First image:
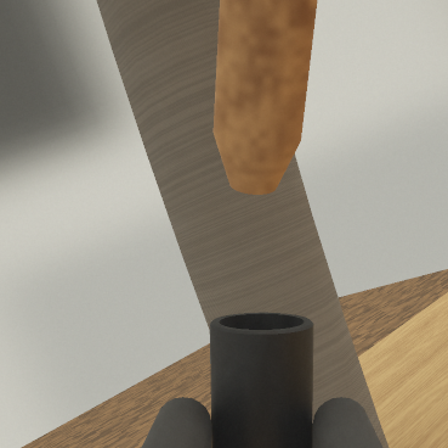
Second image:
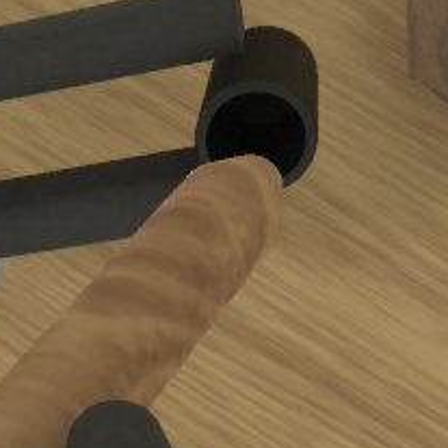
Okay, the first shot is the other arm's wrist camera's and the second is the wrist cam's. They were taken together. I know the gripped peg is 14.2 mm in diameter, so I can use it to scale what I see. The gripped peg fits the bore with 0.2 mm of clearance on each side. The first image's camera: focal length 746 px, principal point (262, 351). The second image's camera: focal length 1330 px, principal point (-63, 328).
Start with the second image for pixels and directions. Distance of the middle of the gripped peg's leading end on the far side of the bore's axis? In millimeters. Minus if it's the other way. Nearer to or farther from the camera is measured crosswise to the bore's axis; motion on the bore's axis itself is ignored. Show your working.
The second image: tip at (254, 181), bore at (255, 139)
The first image: tip at (253, 185), bore at (261, 321)
Let g be the gap along the axis, d the offset away from the second image's camera, and s the offset to the right in the second image
s ≈ 0.6 mm
In the second image it looks 5.5 mm out along the axis: 0.31 g + 0.95 d = 5.5
In the first image it looks 22.6 mm out along the axis: 0.98 g - 0.05 d + 0.18 s = 22.6
Solving: g = 22.9 mm, d = -1.7 mm
Final answer: -1.7
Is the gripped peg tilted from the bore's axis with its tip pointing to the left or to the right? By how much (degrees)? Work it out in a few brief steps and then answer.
Tip at (254, 181)
50 mm back along its center line: (81, 388)
If it were straight, that would be at (234, 346)
The difference has a component of 150.8 px to the left
At about 9.61 px/mm, that's 150.8 / 9.61 = 15.7 mm
Its back end leans asin(15.7 / 50) = 18° that way, so its tip points to the right
Final answer: Right, 18°
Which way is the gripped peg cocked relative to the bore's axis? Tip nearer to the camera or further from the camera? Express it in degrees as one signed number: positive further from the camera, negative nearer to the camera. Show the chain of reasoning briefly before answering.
Tip at (254, 181)
50 mm back along its center line: (81, 388)
If it were straight, that would be at (234, 346)
The difference has a component of 75.8 px further from the camera
At about 8.4 px/mm, that's 75.8 / 8.4 = 9.0 mm
Its back end leans asin(9.0 / 50) = 10° that way, so its tip points nearer to the camera
Final answer: -10
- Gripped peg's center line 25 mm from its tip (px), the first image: (266, 25)
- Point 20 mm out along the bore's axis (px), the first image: (261, 203)
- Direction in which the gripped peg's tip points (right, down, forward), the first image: [-0.09, 0.83, 0.55]
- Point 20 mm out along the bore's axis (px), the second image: (249, 184)
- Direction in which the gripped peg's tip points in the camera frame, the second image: [0.54, -0.53, 0.66]
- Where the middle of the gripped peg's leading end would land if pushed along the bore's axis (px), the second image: (260, 129)
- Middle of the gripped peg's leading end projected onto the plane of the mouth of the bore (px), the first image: (253, 320)
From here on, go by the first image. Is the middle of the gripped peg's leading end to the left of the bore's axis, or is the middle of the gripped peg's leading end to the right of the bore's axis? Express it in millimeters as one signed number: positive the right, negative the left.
-1.3
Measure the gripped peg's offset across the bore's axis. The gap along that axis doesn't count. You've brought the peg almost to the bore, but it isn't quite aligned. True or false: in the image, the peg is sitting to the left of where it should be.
True
